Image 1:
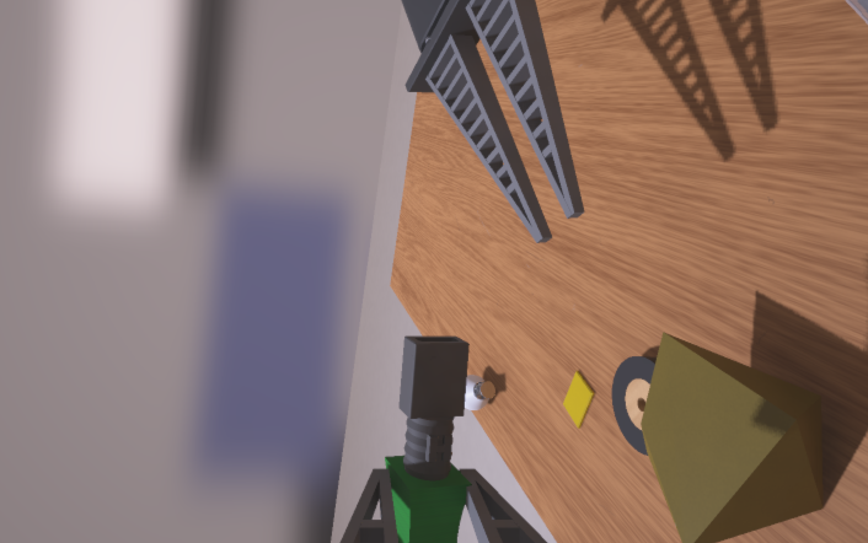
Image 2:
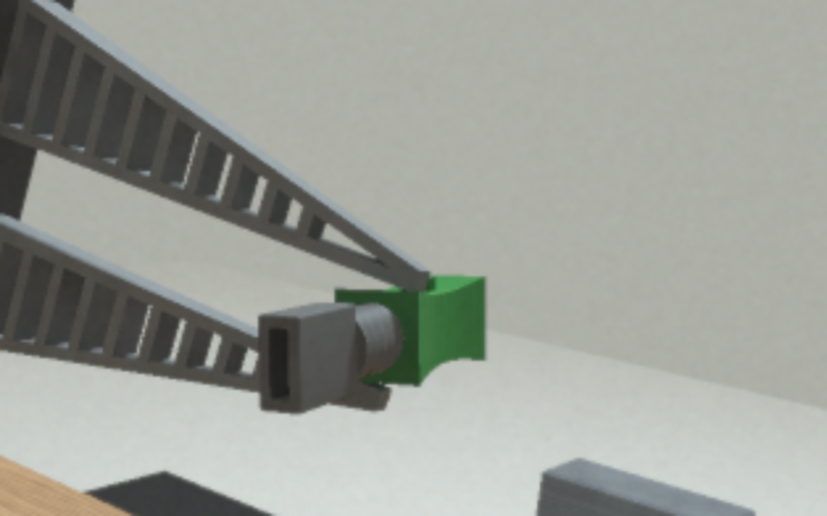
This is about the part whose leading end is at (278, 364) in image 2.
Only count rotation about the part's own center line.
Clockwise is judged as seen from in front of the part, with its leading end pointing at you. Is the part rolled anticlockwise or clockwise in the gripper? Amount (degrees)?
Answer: Anticlockwise, 18°
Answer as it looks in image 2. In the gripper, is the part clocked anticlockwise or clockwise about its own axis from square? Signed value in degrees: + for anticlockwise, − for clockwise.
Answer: +18
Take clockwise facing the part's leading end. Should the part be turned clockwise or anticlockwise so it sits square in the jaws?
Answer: Clockwise
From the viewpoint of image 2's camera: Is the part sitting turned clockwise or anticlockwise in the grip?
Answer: Anticlockwise
